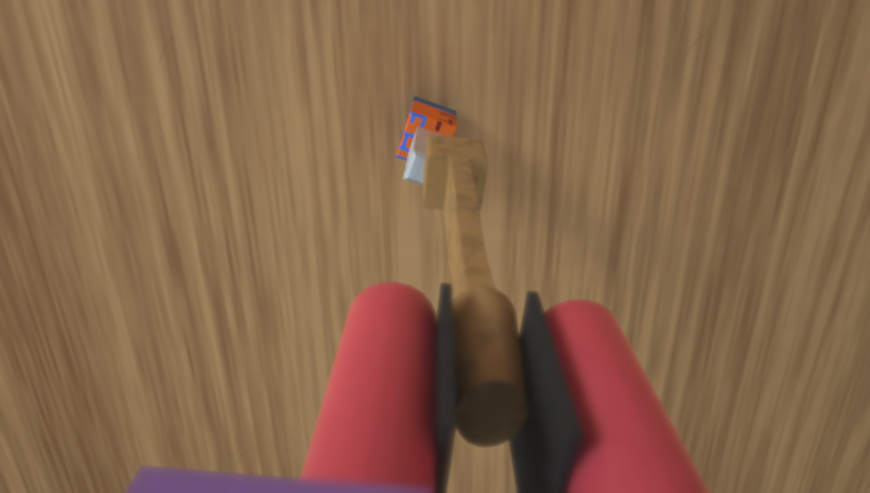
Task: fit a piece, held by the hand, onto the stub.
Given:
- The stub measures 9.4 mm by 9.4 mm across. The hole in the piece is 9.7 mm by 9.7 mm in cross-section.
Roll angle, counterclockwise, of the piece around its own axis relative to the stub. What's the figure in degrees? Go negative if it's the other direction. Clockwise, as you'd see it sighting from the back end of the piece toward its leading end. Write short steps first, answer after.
Across its leading end, its midline runs from [424, 160] to [479, 164]
Matched to the stub, that would run from [426, 154] to [477, 170]
So it's rolled about 14° counterclockwise
Answer: 14
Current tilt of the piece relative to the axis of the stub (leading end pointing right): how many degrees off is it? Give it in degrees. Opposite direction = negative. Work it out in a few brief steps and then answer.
Leading end at [452, 162]
50 mm back along its center line: [467, 264]
If it were straight, that would be at [456, 234]
The difference has a component of 12.5 px right
At about 5.35 px/mm, that's 12.5 / 5.35 = 2.3 mm
Its back end leans asin(2.3 / 50) = 3° that way, so its leading end points left
Answer: -3
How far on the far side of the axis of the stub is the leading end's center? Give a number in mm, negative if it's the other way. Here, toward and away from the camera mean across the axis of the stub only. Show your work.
Leading end at [452, 162], stub at [423, 170]
Gap along the axis ≈ 13.9 mm
Pushed straight on, it lands at [451, 149]
Its miss has a component of 22.3 px to the near side
Scale that way ≈ 3.4 px/mm
Offset = 22.3 / 3.4 = 6.6 mm
Answer: -6.6
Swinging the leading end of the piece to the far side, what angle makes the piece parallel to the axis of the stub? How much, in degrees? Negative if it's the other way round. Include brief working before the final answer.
If it were straight, the piece would be seen about 15° from end-on
It's seen about 23° from end-on
Its back end leans 23 - 15 = 8° to the far side, so its leading end points to the near side
Answer: 8
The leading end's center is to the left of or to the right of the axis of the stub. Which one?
Right
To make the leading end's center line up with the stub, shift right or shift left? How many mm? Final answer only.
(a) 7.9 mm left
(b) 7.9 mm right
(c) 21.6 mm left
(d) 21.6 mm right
a
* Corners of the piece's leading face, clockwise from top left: [427, 133], [483, 138], [475, 189], [422, 185]
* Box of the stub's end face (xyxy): [408, 156, 438, 185]
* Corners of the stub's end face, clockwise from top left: [415, 156], [438, 163], [430, 185], [408, 177]
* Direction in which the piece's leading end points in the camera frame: [-0.03, -0.51, 0.86]
